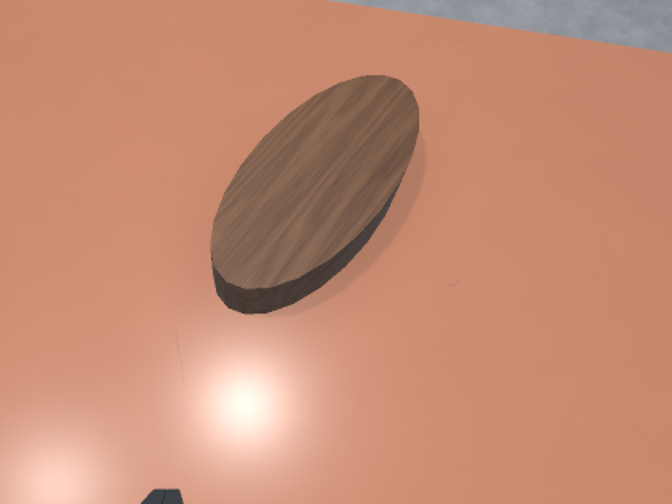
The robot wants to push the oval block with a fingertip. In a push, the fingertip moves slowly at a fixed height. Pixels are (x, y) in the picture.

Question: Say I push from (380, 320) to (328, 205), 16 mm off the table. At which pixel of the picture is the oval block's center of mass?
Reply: (316, 190)

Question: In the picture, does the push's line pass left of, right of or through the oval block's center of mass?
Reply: Through it

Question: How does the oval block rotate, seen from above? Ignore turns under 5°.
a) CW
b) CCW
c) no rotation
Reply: c
